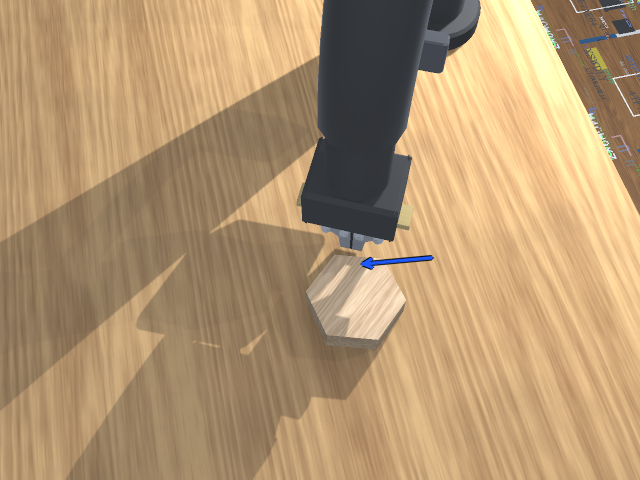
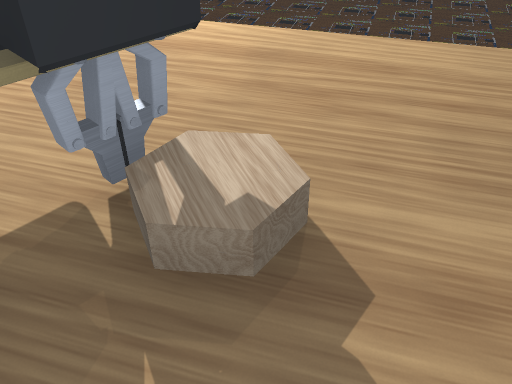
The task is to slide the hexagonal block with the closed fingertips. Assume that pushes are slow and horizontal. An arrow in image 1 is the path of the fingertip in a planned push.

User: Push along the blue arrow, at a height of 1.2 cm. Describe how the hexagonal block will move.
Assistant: It slides, and turns counterclockwise by about 20° (seen from above).
